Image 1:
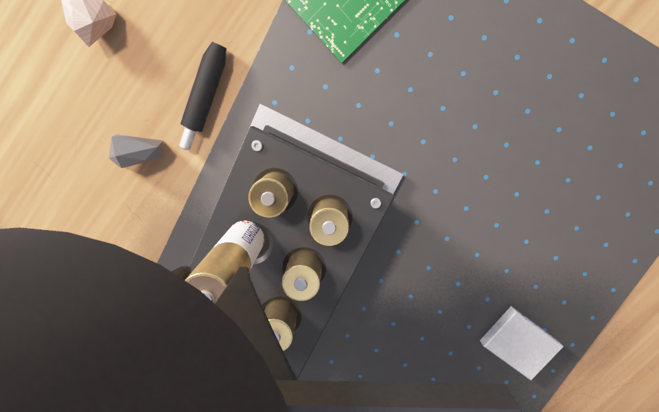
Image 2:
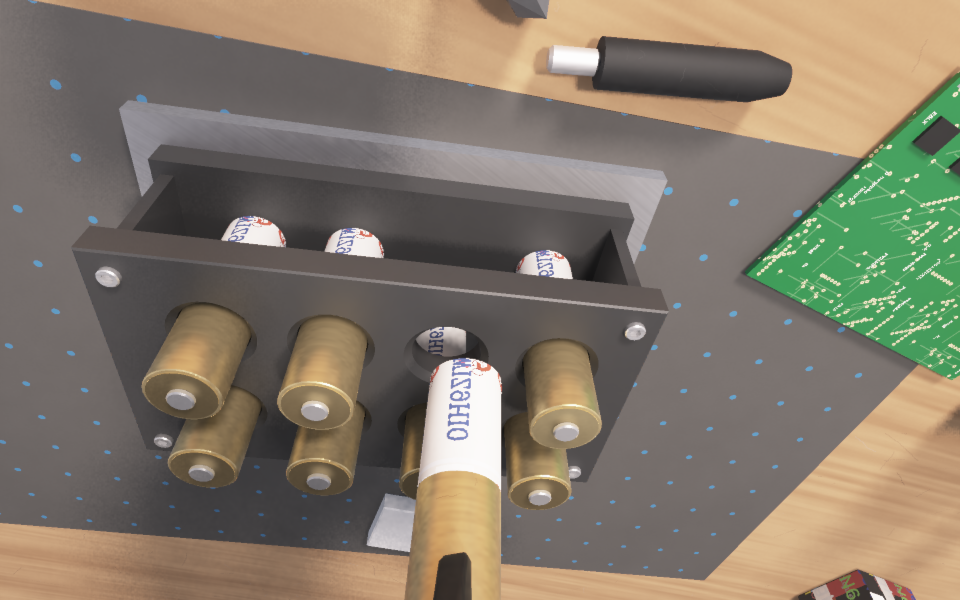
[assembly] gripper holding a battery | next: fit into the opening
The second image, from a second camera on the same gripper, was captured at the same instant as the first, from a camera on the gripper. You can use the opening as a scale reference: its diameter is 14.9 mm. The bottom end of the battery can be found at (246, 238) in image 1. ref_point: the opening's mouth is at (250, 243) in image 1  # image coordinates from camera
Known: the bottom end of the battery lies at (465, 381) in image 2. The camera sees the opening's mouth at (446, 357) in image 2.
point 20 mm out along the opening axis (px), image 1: (239, 259)
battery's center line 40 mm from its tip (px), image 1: (215, 282)
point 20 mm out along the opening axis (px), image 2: (442, 434)
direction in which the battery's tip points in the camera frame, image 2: [0.03, -0.66, 0.75]
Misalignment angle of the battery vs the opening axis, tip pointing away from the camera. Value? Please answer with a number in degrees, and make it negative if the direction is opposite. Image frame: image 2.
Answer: -1
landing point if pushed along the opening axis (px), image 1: (250, 232)
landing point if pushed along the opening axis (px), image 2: (466, 352)
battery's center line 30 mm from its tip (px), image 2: (457, 521)
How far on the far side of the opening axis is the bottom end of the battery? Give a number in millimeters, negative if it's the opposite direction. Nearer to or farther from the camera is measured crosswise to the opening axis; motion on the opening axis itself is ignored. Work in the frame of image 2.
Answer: -1.5
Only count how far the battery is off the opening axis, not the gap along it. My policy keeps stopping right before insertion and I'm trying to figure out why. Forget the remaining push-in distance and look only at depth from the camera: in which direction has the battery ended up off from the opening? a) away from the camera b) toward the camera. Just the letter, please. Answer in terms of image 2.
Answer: b
